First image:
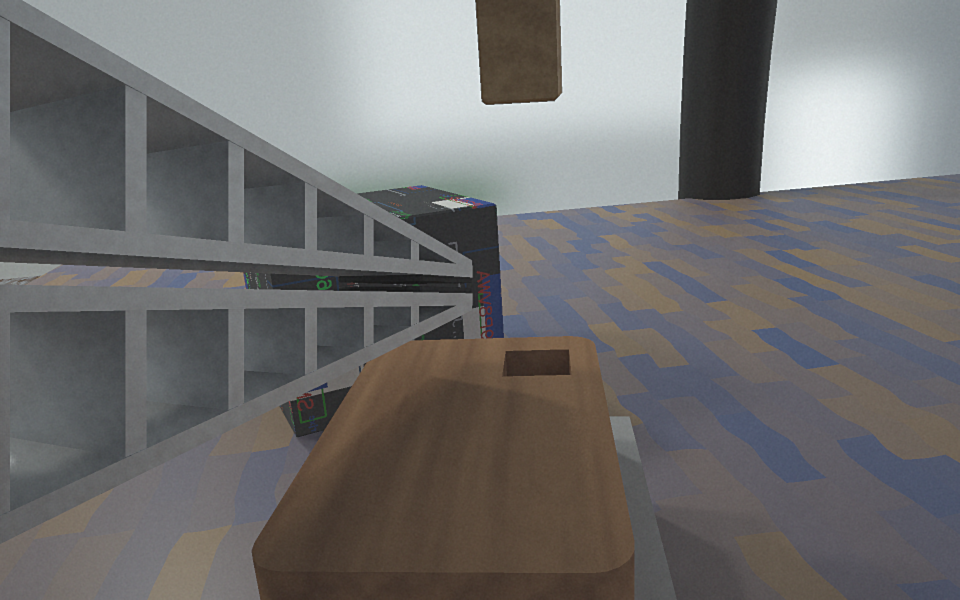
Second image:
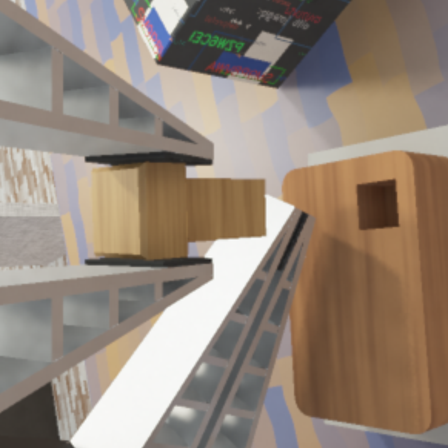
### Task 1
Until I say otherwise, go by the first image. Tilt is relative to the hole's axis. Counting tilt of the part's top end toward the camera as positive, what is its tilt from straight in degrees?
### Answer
2°

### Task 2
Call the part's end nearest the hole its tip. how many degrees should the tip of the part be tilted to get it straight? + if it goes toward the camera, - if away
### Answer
+2°

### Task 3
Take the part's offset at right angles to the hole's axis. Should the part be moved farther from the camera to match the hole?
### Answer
Yes
